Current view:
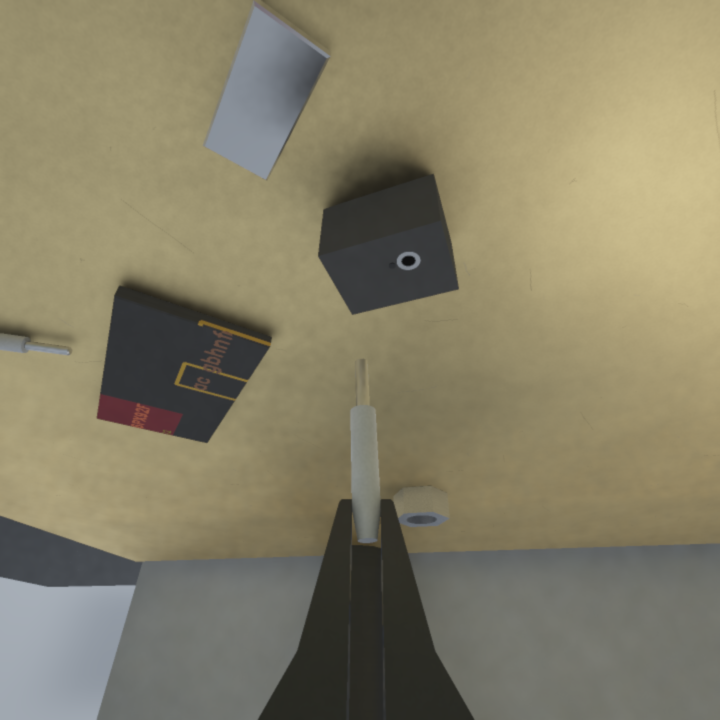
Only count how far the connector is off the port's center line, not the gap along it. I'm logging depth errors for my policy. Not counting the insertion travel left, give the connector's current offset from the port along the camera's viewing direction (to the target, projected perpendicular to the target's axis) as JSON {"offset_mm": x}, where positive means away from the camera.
{"offset_mm": 24.4}
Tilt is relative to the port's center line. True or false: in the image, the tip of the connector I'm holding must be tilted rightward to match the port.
True
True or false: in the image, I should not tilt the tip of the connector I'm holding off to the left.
True
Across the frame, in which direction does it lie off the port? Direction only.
left
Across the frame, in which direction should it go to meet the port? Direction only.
right
